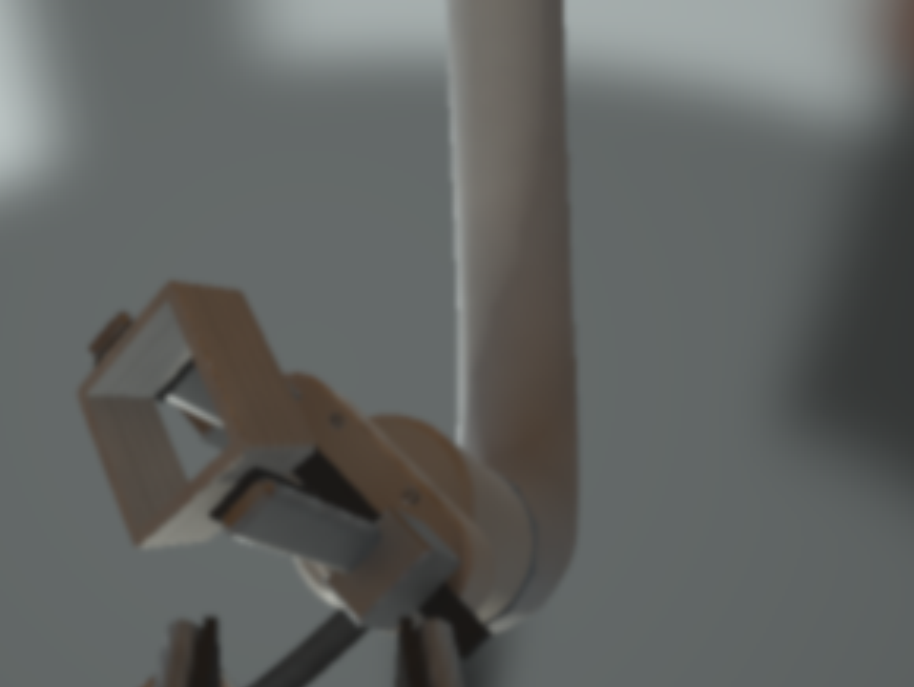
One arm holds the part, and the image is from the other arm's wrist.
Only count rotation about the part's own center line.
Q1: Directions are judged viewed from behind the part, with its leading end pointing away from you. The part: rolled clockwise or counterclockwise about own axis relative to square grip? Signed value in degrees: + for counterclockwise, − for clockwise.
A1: +18
